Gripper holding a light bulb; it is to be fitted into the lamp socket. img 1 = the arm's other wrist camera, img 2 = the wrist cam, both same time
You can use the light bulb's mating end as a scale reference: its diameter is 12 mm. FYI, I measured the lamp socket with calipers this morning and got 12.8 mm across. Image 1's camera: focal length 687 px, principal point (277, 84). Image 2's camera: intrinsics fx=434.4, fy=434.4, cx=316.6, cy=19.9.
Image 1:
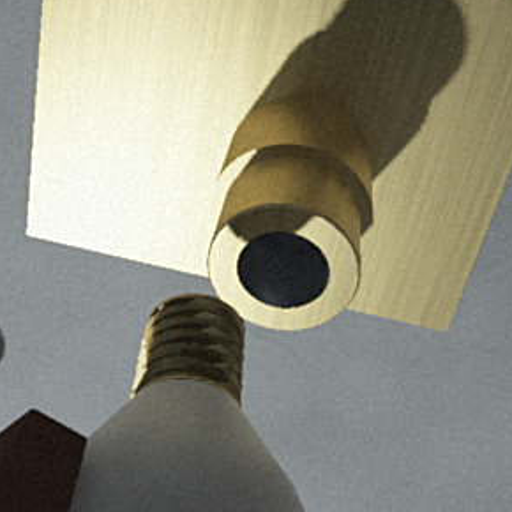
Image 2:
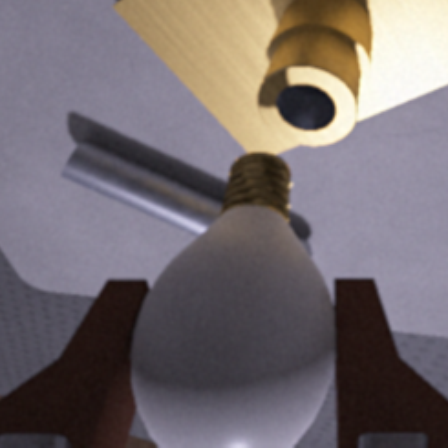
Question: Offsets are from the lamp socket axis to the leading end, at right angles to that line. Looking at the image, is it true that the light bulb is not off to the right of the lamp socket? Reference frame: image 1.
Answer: Yes

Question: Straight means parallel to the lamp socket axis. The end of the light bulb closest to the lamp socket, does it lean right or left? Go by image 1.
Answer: It leans left.

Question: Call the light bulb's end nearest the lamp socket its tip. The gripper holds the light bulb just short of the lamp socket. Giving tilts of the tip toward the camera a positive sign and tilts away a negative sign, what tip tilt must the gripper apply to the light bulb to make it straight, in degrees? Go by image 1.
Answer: -5°

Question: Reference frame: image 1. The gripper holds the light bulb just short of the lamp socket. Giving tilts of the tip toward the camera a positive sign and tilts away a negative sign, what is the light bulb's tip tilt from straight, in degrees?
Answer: +5°

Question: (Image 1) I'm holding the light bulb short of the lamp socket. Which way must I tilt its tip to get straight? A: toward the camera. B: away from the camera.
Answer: B
